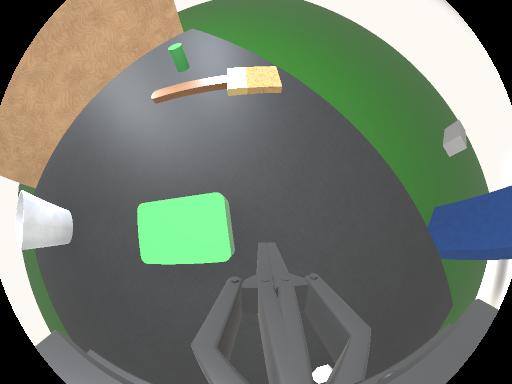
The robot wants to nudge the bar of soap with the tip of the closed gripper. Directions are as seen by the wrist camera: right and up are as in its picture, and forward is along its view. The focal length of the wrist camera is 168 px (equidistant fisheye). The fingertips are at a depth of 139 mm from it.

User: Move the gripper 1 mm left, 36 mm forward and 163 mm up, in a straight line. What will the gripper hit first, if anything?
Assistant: Nothing
